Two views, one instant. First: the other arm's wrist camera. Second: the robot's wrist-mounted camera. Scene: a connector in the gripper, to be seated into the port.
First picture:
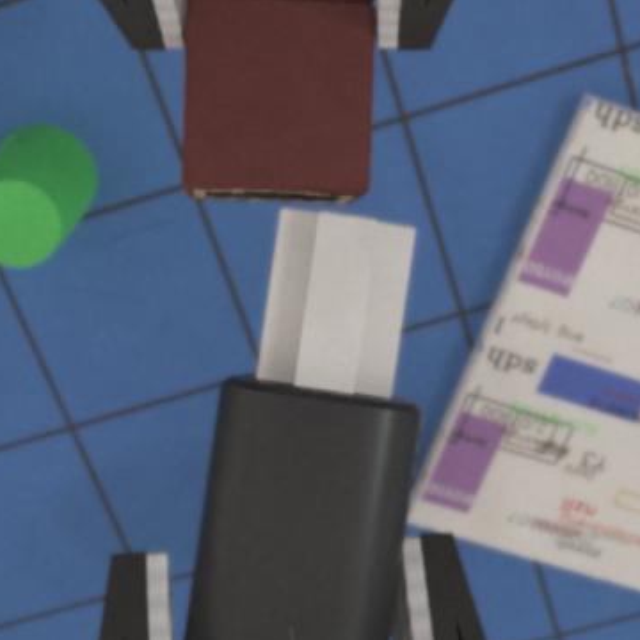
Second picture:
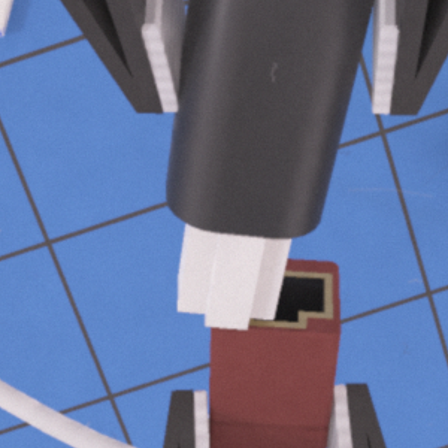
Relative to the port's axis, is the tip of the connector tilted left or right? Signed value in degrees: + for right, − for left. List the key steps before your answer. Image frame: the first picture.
Tip at [347, 220]
30 mm back along its center line: [298, 558]
If it were straight, that would be at [336, 559]
The difference has a component of 38.1 px left
At about 11.34 px/mm, that's 38.1 / 11.34 = 3.4 mm
Its tail end leans asin(3.4 / 30) = 7° that way, so its tip points right
Answer: 7
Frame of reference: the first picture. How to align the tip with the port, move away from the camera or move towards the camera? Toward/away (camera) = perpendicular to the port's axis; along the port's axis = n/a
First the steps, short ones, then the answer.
The first picture: tip at [347, 220], port at [272, 196]
The second picture: tip at [225, 299], port at [277, 292]
Let g be the gap along the axis, d the offset away from the first picture's camera, and s the offset to the right in the first picture
s ≈ 6.8 mm
In the first picture it looks 1.8 mm out along the axis: 1.0 g + 0.07 d = 1.8
In the second picture it looks -1.3 mm out along the axis: 0.78 g + 0.62 d - 0.06 s = -1.3
Solving: g = 2.1 mm, d = -4.1 mm
Answer: Away
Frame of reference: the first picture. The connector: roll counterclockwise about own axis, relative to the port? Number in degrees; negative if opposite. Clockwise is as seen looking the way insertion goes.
5
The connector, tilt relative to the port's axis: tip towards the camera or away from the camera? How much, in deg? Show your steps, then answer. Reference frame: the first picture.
If it were straight, the connector would be seen about 87° from end-on
It's seen about 85° from end-on
Its tail end leans 87 - 85 = 2° towards the camera, so its tip points away from the camera
Answer: Away, 2°
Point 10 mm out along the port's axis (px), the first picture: [269, 306]
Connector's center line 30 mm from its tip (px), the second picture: [264, 84]
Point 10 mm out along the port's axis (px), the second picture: [282, 228]
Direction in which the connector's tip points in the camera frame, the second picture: [-0.18, 0.73, 0.66]
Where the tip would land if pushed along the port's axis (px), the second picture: [224, 312]
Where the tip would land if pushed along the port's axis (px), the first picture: [348, 195]
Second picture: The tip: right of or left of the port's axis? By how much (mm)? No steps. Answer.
Left, 6.5 mm
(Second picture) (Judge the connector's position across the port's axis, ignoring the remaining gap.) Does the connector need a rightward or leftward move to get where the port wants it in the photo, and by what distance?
Rightward, 6.5 mm
